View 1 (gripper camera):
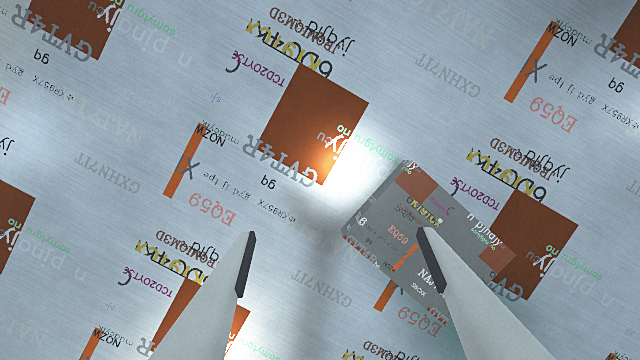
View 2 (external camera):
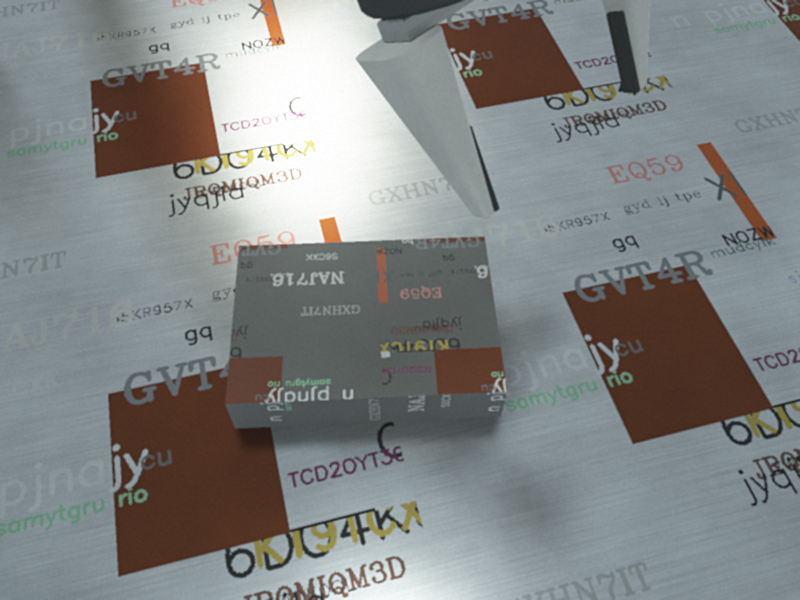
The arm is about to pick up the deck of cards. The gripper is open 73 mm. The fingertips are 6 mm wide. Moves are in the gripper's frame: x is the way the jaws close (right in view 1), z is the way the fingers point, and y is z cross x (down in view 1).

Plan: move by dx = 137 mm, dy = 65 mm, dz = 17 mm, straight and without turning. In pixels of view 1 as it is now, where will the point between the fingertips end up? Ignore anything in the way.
(545, 278)

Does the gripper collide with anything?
No.

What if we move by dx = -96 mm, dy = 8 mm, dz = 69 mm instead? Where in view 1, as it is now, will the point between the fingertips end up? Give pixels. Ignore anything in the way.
(190, 168)

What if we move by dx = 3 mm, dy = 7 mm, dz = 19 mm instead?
(339, 215)
